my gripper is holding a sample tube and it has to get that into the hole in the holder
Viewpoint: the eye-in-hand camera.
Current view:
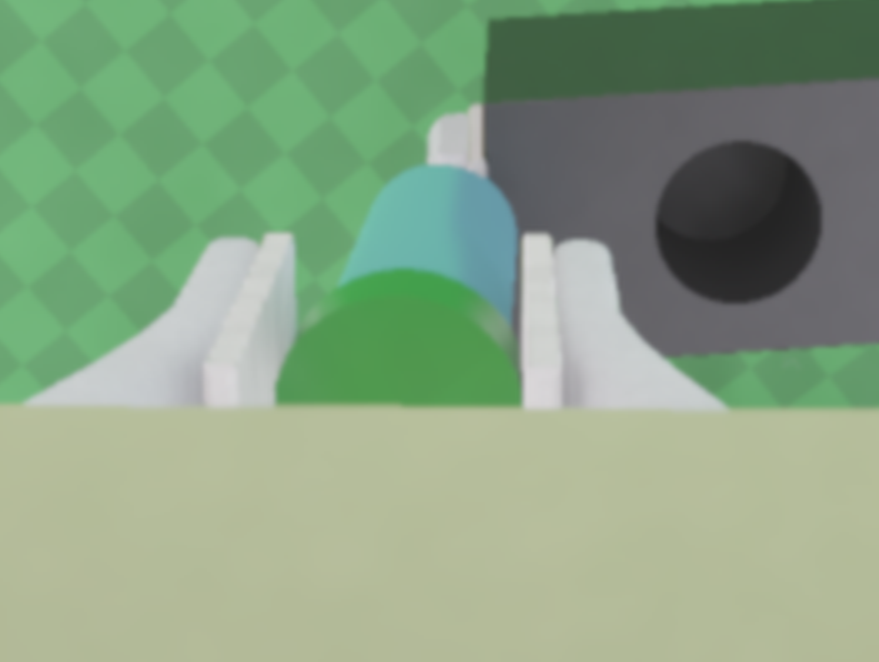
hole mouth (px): (738, 223)
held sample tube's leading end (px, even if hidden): (441, 235)
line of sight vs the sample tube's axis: 13°
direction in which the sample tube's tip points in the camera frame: [0.01, -0.29, 0.96]
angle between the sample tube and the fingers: 2°
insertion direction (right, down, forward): [-0.01, -0.32, 0.95]
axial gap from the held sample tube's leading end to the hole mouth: 0 mm
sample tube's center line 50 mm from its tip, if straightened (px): (419, 408)
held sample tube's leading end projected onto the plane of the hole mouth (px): (441, 234)
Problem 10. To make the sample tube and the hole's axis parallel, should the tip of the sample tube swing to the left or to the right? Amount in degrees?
left, 1°
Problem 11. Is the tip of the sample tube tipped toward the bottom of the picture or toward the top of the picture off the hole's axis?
down
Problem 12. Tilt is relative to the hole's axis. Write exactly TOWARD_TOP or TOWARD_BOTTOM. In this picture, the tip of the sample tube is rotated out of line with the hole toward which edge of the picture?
TOWARD_BOTTOM
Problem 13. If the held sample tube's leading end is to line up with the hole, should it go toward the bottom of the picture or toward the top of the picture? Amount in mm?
up, 1 mm
